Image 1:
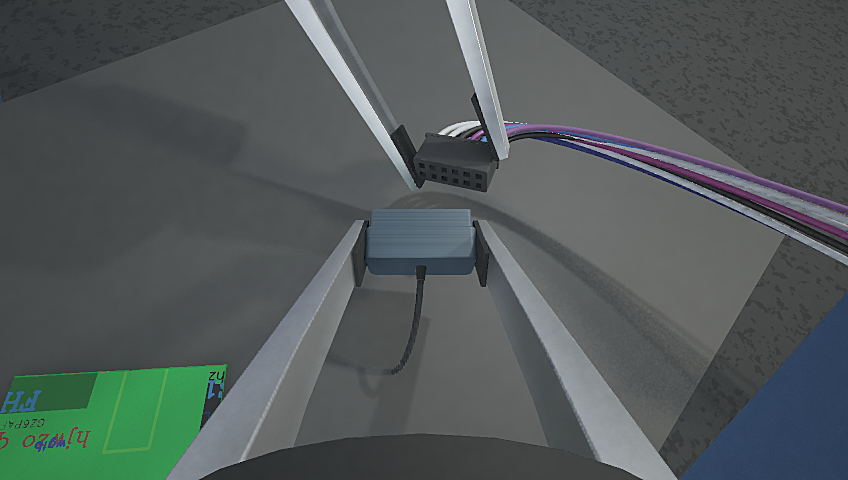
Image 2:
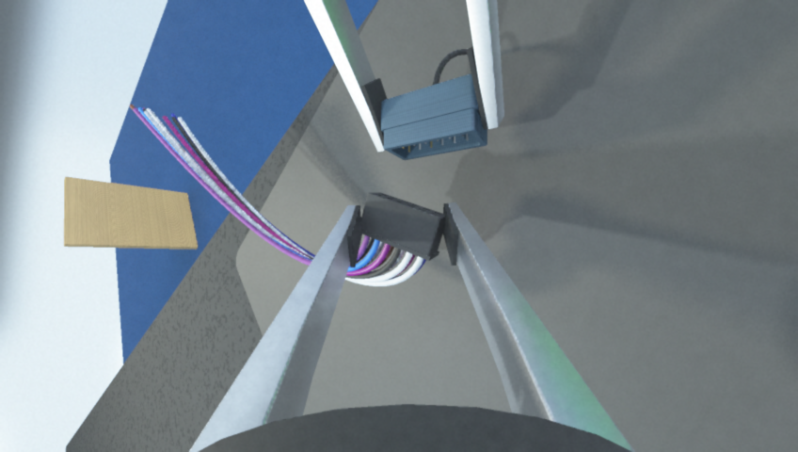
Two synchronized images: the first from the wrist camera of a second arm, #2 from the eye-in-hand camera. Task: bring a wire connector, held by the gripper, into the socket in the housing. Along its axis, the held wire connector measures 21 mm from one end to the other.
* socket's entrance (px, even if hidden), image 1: [420, 218]
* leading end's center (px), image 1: [449, 175]
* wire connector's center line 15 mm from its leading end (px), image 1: [459, 156]
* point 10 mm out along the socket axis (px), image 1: [420, 200]
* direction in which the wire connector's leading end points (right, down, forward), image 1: [-0.38, 0.77, -0.51]
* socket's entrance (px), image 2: [434, 147]
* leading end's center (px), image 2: [407, 203]
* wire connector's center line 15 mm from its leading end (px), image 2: [399, 232]
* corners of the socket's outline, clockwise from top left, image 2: [389, 149], [470, 133], [481, 144], [405, 158]
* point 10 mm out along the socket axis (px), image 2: [434, 168]
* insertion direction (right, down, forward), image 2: [0.02, -0.99, 0.12]
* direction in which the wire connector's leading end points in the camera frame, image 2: [0.26, -0.94, -0.21]
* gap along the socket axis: 25 mm
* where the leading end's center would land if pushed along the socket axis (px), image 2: [408, 153]
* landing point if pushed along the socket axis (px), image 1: [451, 220]

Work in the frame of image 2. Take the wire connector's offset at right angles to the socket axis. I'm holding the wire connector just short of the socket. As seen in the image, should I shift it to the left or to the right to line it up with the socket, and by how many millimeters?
To the right, 12 mm

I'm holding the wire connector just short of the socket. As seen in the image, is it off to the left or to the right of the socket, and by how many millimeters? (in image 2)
To the left, 12 mm

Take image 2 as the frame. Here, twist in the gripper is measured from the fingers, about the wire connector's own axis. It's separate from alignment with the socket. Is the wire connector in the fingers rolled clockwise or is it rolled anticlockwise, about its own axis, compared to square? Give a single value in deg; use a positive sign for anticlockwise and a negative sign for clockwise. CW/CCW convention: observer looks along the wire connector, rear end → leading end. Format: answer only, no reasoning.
+25

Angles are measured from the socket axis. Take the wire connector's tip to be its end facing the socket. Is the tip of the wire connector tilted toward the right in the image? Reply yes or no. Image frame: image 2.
yes

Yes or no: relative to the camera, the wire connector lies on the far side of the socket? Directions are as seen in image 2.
Yes

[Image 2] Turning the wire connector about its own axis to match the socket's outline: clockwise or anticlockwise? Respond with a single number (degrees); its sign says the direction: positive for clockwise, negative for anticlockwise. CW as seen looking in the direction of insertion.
-9

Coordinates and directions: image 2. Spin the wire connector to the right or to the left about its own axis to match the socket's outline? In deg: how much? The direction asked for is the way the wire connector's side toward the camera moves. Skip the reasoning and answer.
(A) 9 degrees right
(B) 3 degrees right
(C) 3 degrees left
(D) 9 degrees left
D

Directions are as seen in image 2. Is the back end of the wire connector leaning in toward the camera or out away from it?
away

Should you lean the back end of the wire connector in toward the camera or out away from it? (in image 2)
toward
